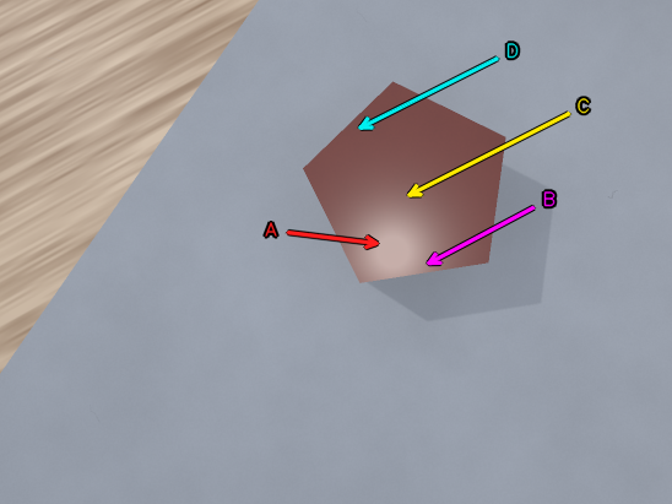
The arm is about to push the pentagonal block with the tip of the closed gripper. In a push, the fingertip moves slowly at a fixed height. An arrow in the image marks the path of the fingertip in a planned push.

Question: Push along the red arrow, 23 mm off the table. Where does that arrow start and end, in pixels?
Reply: From (288, 232) to (376, 243)

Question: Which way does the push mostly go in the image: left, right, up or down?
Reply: right

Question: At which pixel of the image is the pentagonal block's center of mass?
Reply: (408, 192)

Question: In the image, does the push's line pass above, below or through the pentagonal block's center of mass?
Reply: Below it

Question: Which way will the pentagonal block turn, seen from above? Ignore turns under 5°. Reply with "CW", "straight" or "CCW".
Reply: CCW
